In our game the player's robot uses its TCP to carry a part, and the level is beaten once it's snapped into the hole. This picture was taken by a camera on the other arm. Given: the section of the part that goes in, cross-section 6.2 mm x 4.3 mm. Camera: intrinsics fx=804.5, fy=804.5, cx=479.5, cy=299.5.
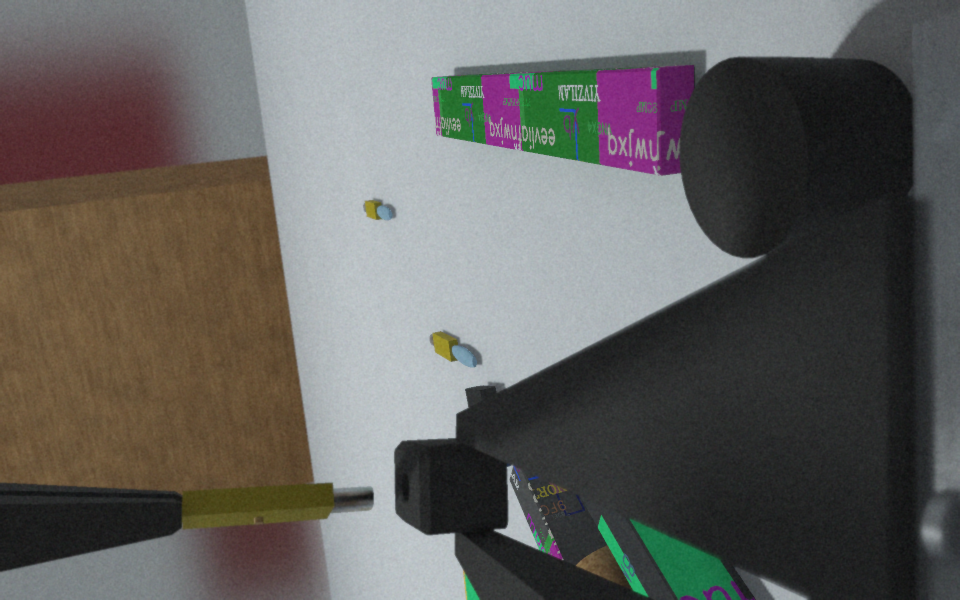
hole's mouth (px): [404, 487]
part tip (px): [371, 498]
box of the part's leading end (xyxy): [368, 486, 374, 510]
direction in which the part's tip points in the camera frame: [0.95, 0.02, 0.32]
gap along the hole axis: 4.0 mm
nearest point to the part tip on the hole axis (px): [383, 488]
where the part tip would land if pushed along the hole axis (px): [391, 496]
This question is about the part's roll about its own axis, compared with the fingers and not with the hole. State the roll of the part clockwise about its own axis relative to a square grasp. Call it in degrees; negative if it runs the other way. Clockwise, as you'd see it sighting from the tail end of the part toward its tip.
-21.3
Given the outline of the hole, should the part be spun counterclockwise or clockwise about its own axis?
clockwise
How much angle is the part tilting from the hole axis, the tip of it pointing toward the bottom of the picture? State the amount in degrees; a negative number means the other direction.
+0.3
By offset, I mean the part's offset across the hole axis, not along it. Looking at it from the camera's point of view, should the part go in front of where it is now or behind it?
front
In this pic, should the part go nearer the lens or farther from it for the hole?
Nearer
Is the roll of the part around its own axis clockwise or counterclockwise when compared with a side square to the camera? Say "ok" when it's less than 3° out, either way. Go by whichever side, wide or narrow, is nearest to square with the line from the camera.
counterclockwise
